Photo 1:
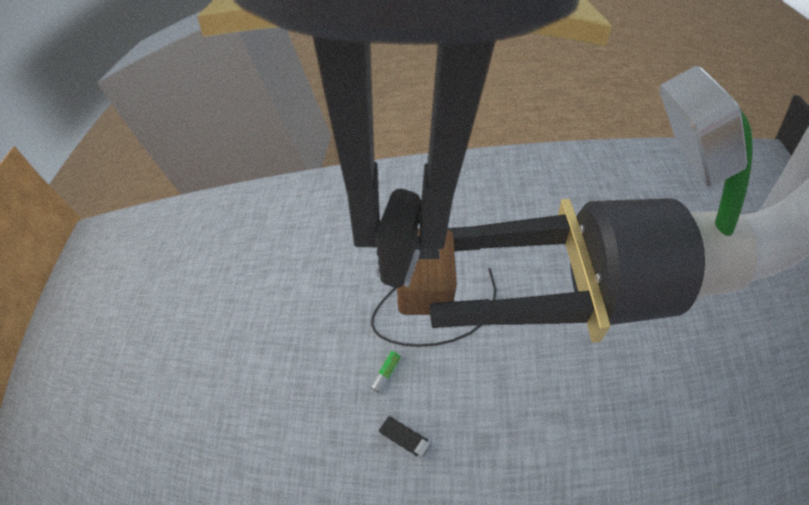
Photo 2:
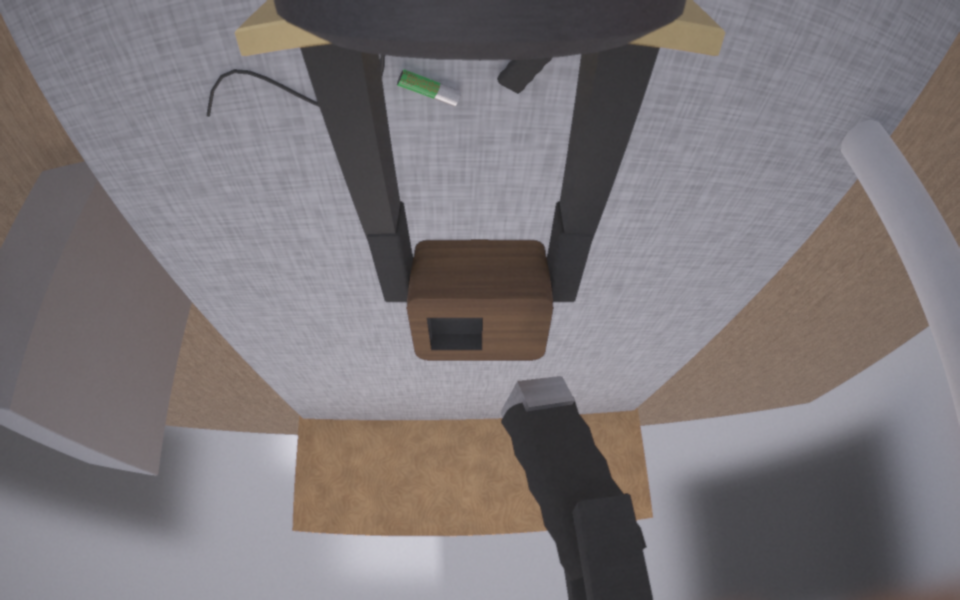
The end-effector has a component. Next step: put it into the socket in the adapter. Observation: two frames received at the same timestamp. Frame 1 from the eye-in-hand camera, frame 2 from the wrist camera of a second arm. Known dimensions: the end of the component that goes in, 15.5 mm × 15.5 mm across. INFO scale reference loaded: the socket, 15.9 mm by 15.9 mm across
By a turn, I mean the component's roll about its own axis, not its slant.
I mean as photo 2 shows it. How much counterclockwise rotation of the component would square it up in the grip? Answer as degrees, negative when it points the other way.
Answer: 17
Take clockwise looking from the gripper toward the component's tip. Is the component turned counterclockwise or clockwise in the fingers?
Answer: Clockwise
